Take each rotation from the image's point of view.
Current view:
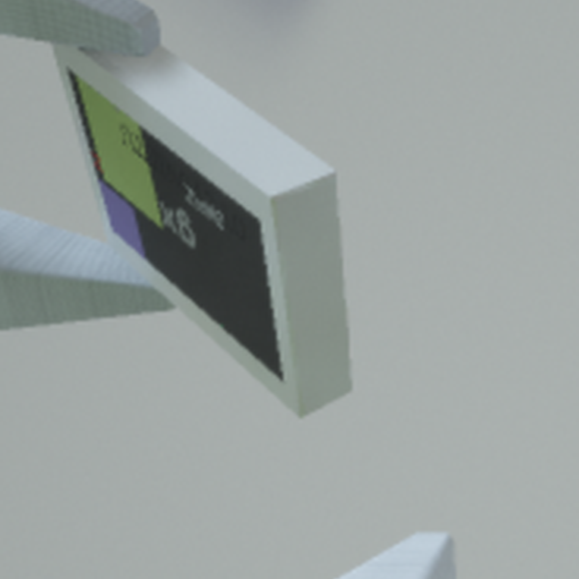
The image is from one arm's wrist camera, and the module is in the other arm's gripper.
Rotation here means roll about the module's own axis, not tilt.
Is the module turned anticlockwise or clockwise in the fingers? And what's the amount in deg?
5° anticlockwise
